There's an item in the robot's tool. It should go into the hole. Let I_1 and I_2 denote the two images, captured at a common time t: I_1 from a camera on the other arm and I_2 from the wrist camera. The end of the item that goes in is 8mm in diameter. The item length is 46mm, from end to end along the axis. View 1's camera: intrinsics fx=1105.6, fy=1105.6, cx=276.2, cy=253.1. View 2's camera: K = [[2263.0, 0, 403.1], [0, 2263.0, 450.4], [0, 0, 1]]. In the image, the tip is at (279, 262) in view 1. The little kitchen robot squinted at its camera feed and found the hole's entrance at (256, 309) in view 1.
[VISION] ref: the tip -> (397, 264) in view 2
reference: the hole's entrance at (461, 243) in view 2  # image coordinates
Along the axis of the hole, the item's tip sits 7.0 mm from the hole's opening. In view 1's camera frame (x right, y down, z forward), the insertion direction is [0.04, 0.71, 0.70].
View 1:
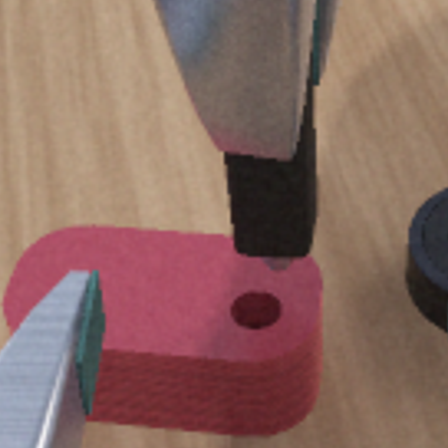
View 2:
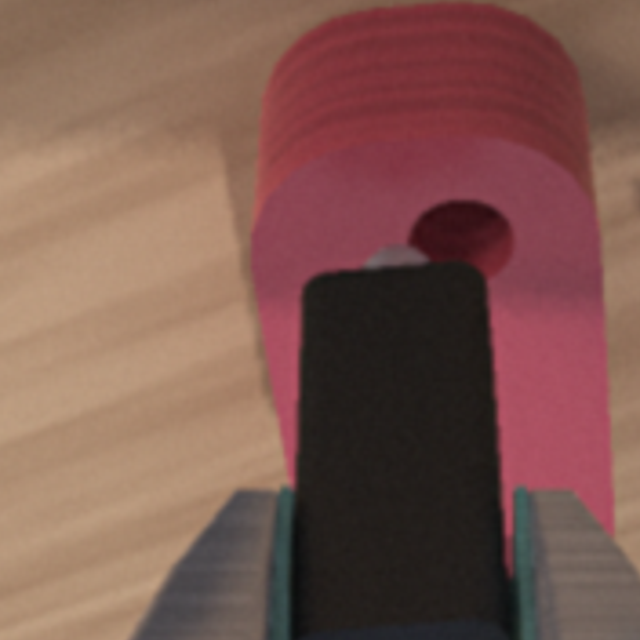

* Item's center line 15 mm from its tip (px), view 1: (274, 196)
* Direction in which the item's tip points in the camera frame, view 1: [0.05, 0.71, 0.71]
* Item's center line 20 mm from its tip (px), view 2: (400, 430)
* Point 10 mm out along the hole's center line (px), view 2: (464, 317)
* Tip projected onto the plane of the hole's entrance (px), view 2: (397, 214)
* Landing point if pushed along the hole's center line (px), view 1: (280, 290)

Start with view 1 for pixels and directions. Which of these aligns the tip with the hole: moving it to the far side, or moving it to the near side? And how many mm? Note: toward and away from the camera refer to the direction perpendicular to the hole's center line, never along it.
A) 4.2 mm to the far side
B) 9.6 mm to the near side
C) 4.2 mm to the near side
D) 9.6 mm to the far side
C

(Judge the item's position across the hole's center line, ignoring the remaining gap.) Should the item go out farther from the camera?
No

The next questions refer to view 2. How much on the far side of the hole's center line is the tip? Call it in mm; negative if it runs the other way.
-3.1

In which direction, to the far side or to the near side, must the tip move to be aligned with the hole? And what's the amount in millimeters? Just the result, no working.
3.1 mm to the far side
